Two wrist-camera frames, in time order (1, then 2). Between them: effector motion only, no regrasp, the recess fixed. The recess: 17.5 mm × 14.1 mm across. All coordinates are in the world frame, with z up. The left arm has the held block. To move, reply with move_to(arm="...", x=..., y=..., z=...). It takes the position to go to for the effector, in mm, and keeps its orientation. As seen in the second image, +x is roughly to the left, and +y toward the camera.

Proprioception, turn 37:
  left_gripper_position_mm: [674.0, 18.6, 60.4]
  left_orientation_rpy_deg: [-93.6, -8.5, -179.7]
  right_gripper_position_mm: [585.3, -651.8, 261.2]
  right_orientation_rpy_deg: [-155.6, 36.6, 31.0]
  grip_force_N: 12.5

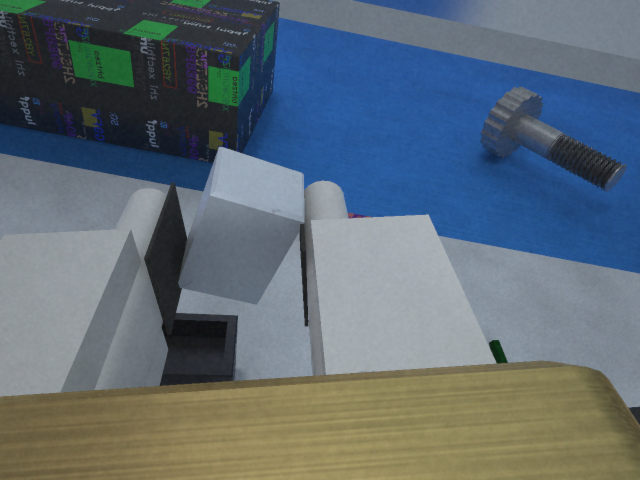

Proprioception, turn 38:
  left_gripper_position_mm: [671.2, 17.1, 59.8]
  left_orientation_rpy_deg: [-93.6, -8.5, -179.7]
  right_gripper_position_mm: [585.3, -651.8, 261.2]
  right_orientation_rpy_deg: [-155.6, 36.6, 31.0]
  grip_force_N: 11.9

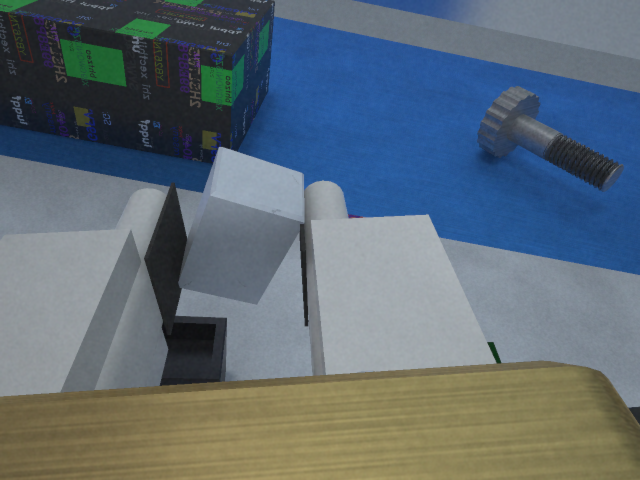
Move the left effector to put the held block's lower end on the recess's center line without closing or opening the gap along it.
move_to(arm="left", x=681.4, y=17.9, z=59.8)
